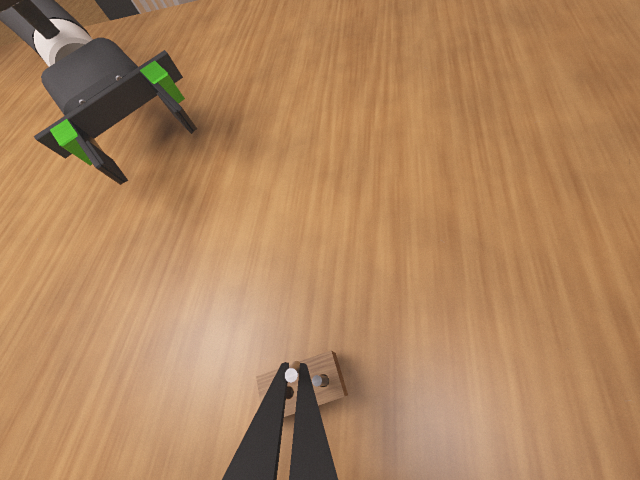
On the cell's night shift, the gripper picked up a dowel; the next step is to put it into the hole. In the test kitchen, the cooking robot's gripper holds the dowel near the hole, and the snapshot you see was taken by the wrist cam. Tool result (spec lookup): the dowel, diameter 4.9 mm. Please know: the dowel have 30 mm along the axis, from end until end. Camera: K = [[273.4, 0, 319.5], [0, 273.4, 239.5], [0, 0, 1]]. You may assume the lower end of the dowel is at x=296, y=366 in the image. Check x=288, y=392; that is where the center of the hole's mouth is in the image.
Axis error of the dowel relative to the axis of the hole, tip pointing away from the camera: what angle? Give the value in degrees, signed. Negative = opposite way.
13
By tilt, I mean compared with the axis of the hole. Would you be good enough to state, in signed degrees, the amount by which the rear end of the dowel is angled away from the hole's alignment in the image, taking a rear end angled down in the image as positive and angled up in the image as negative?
+9°
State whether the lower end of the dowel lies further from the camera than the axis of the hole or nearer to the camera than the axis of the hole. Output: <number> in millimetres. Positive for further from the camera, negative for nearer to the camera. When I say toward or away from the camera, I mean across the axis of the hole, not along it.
-9.9
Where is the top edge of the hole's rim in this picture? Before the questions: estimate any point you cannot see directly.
x=288, y=386
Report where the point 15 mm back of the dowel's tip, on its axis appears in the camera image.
x=294, y=370
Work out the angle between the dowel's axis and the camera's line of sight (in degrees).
7
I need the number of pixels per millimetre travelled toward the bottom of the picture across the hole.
2.1
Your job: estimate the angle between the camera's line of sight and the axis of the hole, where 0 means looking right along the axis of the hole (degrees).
18
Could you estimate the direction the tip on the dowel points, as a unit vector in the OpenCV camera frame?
[-0.01, 0.32, 0.95]
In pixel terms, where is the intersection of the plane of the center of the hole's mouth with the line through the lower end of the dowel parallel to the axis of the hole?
x=306, y=367
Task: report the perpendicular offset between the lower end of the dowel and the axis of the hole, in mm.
15.6
